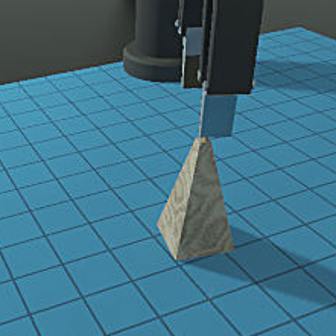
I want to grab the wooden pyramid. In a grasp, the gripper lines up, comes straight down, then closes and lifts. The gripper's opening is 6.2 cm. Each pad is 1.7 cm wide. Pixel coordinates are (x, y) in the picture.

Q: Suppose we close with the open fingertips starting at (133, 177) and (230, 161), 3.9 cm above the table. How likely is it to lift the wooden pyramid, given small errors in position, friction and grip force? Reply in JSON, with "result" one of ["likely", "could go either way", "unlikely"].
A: {"result": "could go either way"}
